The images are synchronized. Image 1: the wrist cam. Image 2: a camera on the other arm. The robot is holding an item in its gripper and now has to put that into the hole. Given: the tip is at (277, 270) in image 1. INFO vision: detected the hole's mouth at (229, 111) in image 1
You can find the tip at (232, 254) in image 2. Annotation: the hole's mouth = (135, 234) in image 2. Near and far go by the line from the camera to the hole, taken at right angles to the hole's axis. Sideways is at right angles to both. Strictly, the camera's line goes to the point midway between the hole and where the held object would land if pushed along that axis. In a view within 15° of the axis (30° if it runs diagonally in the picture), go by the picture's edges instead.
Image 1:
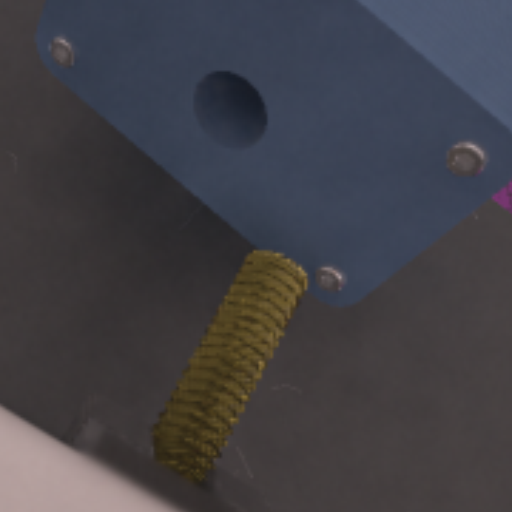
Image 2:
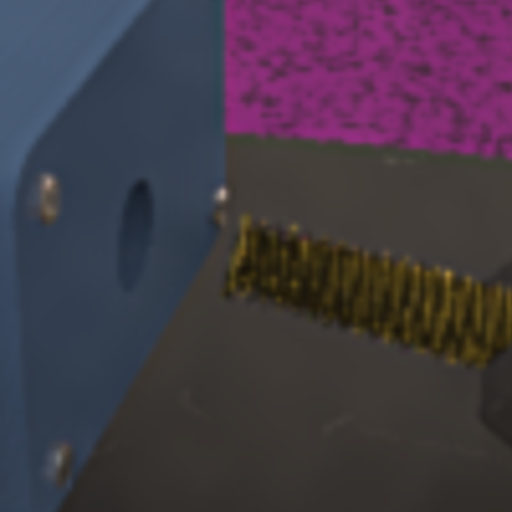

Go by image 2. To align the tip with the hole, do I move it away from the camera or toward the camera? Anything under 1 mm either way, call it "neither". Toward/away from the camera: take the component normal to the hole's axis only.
toward
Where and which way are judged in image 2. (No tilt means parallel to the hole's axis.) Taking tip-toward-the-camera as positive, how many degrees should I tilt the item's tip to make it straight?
-16 degrees
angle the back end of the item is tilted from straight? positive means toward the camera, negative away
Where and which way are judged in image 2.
-16°
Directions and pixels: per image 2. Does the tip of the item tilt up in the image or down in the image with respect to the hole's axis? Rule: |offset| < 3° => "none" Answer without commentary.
up
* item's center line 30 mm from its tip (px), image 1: (181, 449)
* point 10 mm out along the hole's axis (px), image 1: (191, 148)
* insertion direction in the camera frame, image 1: [0.54, -0.63, 0.56]
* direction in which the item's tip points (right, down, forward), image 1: [0.48, -0.81, 0.33]
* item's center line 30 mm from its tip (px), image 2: (498, 331)
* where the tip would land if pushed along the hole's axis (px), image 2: (194, 249)
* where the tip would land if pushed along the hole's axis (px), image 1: (290, 253)
